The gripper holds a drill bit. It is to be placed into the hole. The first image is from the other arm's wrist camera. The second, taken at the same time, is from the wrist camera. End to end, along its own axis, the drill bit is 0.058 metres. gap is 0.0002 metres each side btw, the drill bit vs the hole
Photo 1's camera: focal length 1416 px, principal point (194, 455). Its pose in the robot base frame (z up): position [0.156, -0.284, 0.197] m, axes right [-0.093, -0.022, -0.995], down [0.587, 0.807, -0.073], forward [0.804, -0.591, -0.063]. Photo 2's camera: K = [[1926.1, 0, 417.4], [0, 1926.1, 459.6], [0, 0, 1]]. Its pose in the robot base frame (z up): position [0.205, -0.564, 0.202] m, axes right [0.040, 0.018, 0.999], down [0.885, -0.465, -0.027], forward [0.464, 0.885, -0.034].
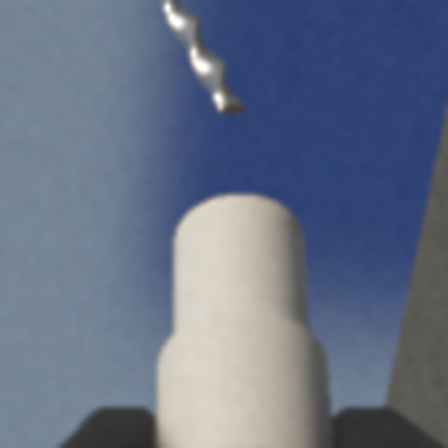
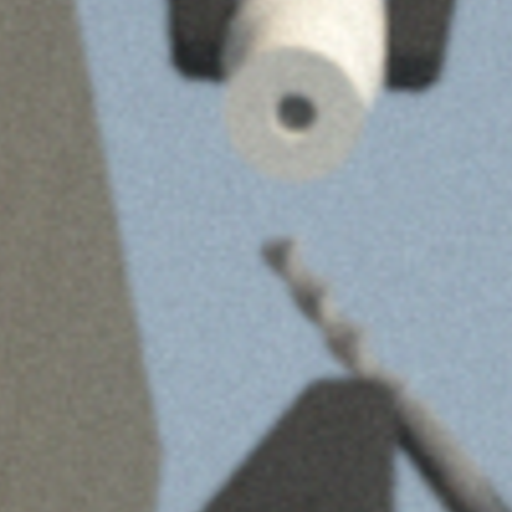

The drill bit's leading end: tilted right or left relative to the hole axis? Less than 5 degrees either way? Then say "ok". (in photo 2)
Left
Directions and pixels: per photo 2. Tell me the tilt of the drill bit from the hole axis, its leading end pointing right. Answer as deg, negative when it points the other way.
-19.5
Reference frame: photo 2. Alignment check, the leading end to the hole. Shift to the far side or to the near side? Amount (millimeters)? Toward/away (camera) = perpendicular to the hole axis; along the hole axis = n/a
3.5 mm to the near side
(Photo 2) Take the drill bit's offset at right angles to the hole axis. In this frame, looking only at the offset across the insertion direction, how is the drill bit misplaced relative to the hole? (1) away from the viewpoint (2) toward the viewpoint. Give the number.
1
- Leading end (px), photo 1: (233, 109)
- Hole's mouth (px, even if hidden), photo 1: (239, 242)
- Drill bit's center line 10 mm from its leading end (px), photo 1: (203, 57)
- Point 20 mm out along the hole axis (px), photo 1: (236, 113)
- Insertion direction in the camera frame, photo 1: [0.00, 0.81, -0.59]
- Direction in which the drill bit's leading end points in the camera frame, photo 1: [0.33, 0.75, -0.56]
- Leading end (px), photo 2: (279, 246)
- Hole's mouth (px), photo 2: (293, 114)
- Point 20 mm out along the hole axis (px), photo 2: (281, 186)
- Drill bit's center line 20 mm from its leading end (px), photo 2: (353, 345)
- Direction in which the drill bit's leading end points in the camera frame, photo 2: [-0.34, -0.46, 0.82]
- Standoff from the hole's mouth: 24.8 mm
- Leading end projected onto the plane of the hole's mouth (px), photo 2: (295, 150)
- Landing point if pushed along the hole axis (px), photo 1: (237, 266)
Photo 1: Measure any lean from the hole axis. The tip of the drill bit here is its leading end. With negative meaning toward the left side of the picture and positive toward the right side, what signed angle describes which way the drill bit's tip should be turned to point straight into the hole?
-19.6°
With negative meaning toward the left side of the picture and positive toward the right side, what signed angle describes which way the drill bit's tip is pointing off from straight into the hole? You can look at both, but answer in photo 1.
+19.6°
